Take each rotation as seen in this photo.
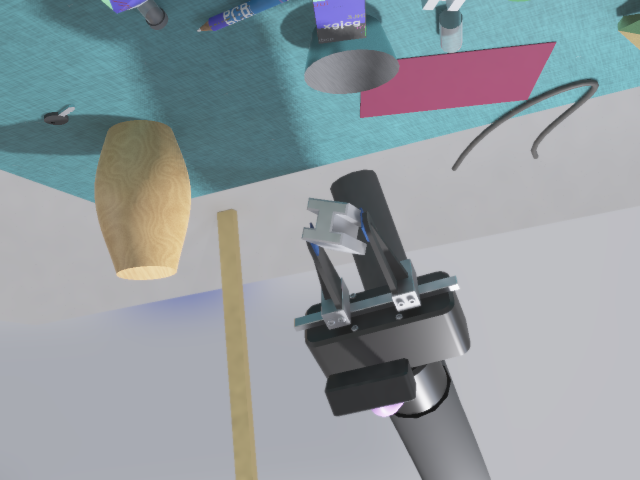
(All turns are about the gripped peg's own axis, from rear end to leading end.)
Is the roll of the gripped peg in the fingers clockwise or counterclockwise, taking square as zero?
clockwise
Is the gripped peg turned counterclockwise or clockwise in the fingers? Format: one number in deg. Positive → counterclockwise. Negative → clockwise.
-24
